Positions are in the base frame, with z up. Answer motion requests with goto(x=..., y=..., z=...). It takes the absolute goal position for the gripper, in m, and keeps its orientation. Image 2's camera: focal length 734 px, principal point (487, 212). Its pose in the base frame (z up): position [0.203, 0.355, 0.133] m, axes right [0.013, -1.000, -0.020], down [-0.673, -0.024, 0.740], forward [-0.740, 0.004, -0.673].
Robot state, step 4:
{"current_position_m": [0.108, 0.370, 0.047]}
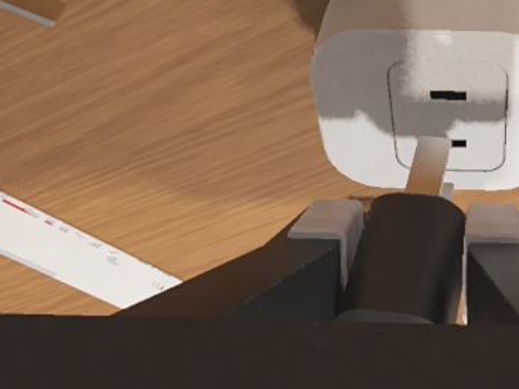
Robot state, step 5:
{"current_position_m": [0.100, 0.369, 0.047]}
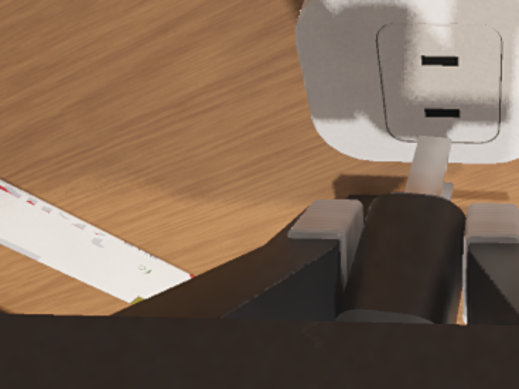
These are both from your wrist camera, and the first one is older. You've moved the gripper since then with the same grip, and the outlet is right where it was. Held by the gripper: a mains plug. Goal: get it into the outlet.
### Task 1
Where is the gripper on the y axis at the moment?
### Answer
0.369
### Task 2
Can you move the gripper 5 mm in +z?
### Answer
goto(x=0.100, y=0.369, z=0.052)
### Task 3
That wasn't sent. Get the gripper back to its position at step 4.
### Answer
goto(x=0.108, y=0.370, z=0.047)
